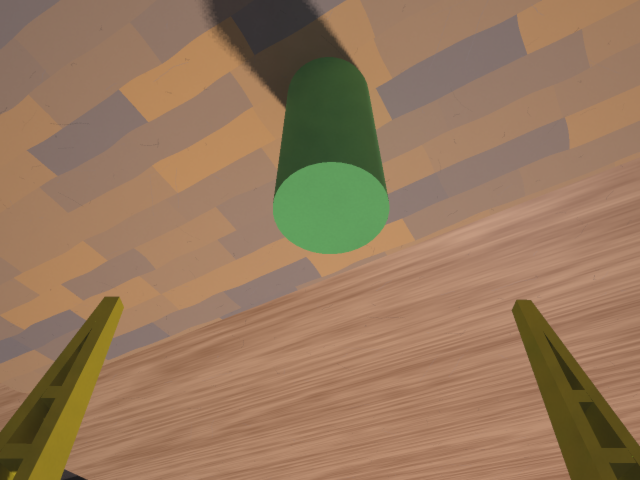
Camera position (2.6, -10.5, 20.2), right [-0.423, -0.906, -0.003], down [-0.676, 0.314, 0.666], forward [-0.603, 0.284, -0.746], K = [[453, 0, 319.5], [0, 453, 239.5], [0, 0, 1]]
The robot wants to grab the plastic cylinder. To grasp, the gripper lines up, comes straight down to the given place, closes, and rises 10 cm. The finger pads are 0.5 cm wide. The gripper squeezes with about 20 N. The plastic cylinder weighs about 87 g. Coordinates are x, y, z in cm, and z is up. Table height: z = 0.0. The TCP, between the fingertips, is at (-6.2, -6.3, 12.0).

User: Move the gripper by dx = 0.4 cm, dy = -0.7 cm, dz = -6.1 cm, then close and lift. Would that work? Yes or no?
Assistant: Yes
